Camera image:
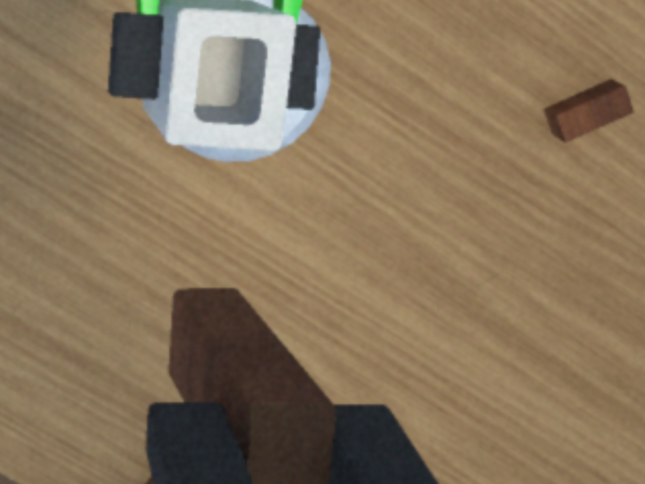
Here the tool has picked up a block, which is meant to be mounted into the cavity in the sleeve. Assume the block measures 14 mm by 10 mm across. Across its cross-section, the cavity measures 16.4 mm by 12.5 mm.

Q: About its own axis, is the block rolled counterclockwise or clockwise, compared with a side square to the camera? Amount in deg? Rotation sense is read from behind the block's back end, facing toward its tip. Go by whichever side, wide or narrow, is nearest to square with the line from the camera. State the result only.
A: 35.2° clockwise

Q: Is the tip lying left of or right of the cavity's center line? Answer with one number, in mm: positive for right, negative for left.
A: -13.4

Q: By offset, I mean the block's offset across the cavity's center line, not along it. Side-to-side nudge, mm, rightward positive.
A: 13.4 mm

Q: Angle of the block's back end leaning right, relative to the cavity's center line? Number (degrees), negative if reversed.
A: 5.7

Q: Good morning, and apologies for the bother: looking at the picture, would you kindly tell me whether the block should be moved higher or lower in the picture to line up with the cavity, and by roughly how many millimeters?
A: Higher, by 29.2 mm

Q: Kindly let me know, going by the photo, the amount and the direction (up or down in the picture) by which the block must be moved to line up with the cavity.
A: Up, 29.2 mm

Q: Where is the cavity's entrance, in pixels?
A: (230, 80)

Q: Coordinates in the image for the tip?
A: (203, 333)

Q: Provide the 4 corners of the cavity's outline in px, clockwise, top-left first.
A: (201, 34), (269, 39), (259, 126), (192, 121)

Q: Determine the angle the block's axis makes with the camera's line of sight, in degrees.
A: 32.6

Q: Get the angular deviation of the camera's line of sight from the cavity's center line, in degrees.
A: 18.4

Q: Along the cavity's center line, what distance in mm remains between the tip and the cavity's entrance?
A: 40.9 mm

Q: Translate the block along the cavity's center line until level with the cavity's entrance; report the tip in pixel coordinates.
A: (154, 231)
